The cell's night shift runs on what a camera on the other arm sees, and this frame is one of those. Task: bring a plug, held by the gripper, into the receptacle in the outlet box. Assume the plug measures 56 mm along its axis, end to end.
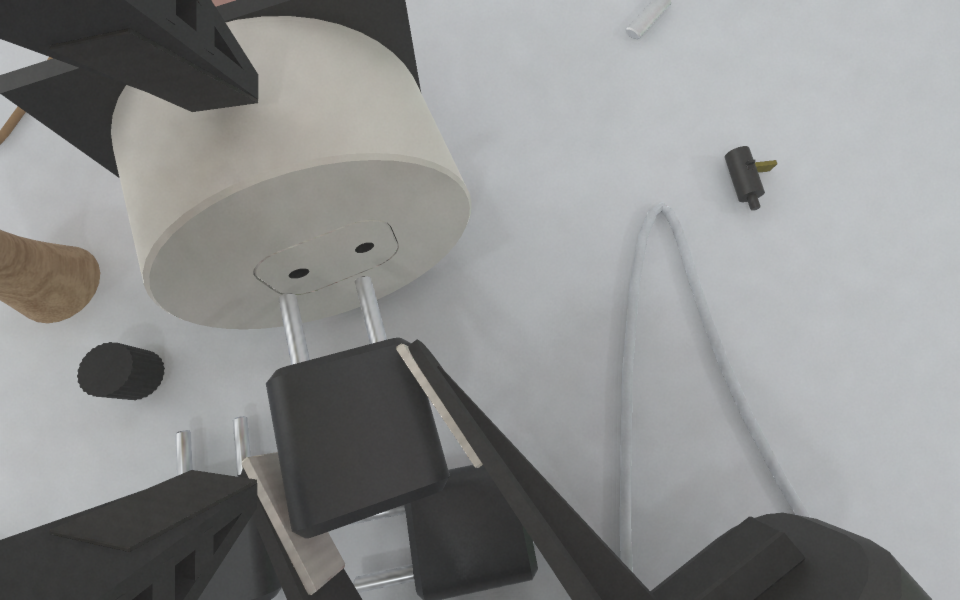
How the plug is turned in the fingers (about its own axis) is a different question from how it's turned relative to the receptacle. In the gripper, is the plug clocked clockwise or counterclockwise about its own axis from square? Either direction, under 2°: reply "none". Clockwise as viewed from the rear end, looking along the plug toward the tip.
Clockwise

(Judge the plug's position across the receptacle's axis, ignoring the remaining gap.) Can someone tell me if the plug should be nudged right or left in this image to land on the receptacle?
It should be nudged right.

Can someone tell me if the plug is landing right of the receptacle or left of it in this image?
It's landing left of it.

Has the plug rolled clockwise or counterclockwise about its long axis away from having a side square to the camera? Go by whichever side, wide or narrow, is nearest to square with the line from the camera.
Counterclockwise

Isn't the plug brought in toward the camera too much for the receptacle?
Yes

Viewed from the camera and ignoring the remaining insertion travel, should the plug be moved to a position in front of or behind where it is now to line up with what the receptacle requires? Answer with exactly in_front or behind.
behind

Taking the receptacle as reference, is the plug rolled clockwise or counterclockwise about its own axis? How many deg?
10° clockwise

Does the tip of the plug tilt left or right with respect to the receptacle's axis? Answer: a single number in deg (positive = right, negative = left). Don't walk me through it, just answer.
6

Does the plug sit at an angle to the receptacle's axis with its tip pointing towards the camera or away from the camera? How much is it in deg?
1° towards

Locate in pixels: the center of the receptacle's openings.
[332, 260]

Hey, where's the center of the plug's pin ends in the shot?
[325, 286]

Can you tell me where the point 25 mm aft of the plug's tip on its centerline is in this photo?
[346, 380]

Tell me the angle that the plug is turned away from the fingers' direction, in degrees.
18

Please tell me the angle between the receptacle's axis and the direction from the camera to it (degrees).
63

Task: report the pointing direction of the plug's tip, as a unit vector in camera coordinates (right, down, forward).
[-0.30, -0.91, 0.28]

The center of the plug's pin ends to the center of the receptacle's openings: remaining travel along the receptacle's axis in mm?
9.0 mm

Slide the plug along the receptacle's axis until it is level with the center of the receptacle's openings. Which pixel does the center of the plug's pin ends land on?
[315, 257]
